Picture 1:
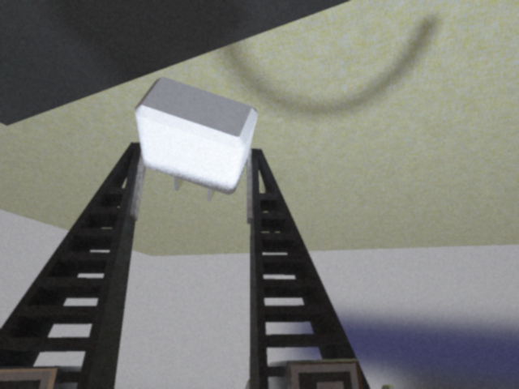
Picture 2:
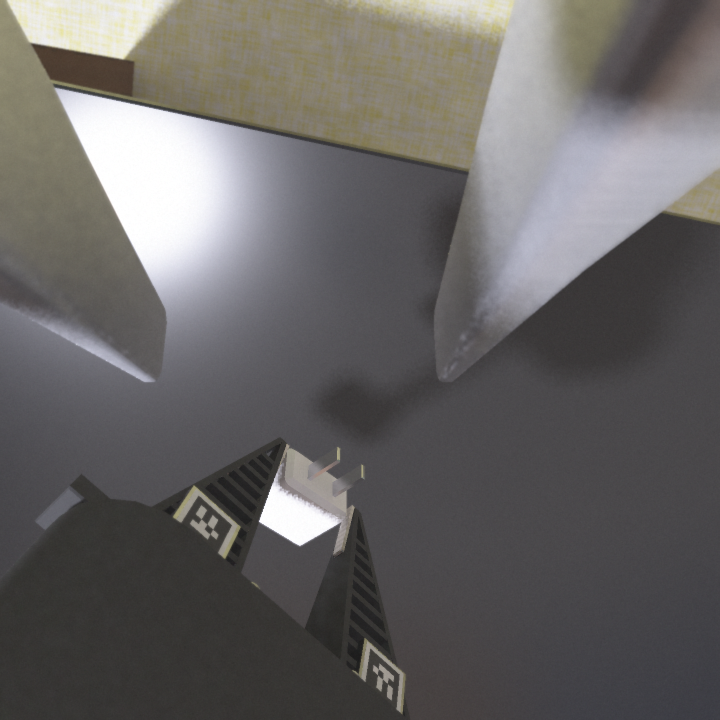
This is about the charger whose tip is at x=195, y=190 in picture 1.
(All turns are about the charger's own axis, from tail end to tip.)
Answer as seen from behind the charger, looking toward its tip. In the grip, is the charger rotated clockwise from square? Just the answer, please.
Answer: Yes
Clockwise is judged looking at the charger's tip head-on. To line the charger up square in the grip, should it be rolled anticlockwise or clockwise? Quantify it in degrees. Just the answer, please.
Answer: Clockwise, 17°
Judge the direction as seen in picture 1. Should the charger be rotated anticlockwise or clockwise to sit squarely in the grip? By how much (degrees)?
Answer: Anticlockwise, 17°
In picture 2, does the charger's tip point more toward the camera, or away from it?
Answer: Toward
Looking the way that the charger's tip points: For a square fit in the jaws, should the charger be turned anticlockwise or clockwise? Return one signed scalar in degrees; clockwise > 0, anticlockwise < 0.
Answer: -17
